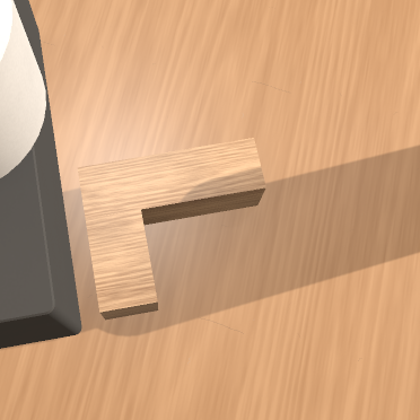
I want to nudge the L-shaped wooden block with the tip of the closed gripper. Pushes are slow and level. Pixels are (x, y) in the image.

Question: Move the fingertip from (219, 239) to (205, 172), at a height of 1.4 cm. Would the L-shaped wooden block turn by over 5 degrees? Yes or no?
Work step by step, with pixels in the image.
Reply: In the image, it goes mostly up.
The center of mass is at (154, 213).
The push's line passes right of the center of mass.
Pushing up, right of the center of mass, turns it counterclockwise.
Answer: Yes
